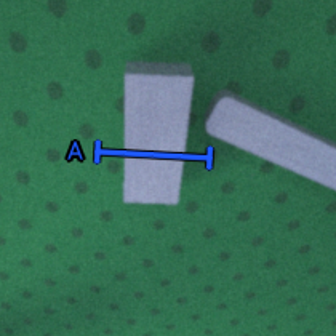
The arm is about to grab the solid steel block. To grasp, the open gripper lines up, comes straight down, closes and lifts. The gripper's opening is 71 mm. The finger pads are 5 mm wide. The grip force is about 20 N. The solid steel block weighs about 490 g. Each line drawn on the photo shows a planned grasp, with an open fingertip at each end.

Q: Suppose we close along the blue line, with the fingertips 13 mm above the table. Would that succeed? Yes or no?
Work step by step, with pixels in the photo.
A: Open fingertips: [97, 151] and [209, 158]
Way in: clear.
The fingers overlap it by 9 mm from their tips.
Width at the pads: 35 mm
Once gripped, the pads press on it head-on.
Weight: about 490 g
Center of mass: [154, 139], 9 mm horizontally from the middle of where it's gripped
The pads can hold that.
Answer: Yes
